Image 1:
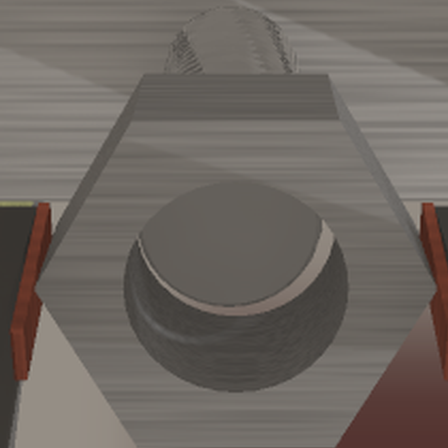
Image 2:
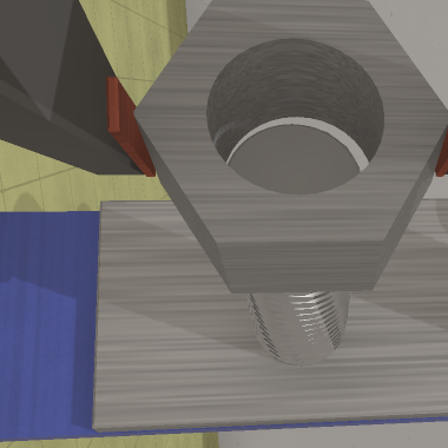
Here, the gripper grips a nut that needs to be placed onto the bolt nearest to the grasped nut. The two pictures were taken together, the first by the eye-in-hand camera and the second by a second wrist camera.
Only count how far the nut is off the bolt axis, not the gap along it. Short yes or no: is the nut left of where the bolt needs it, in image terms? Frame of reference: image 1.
No
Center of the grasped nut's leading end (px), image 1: [235, 223]
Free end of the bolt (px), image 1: [228, 222]
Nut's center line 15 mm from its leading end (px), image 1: [235, 269]
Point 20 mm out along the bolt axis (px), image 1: [228, 286]
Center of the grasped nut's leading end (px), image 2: [299, 183]
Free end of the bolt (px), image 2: [293, 183]
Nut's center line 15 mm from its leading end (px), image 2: [297, 135]
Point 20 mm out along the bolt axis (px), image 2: [290, 116]
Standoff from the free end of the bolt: 0 mm
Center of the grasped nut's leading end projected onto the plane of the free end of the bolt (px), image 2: [299, 183]
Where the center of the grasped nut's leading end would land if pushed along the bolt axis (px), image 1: [235, 222]

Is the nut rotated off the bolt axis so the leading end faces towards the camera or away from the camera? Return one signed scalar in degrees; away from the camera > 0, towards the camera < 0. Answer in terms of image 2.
0
